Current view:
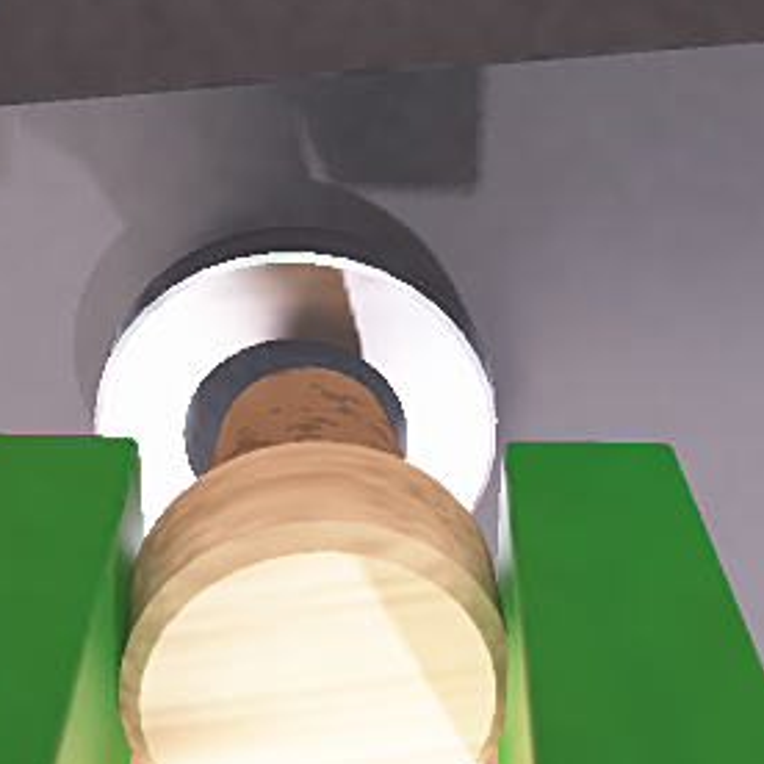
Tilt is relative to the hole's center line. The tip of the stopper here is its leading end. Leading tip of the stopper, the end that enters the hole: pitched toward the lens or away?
Away
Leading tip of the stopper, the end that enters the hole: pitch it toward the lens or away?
Toward the lens
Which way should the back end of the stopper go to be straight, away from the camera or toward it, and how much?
Away from the camera, 2 degrees.
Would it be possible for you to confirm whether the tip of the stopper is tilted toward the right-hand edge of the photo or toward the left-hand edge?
It is tilted toward the left-hand edge.
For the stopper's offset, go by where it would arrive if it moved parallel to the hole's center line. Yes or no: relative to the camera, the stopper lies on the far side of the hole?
No
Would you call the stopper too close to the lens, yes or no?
Yes
